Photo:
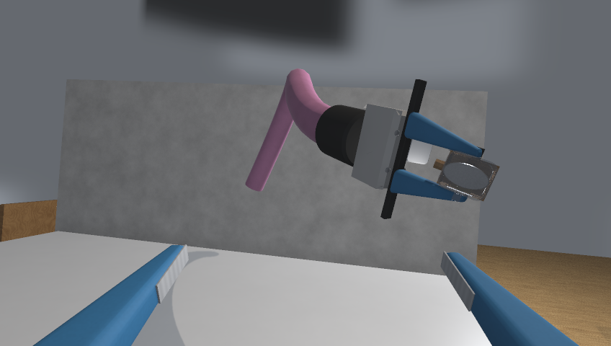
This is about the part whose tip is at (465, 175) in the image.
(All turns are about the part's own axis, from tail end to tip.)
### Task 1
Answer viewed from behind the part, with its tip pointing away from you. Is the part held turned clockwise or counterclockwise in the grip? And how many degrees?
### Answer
counterclockwise, 5.7°
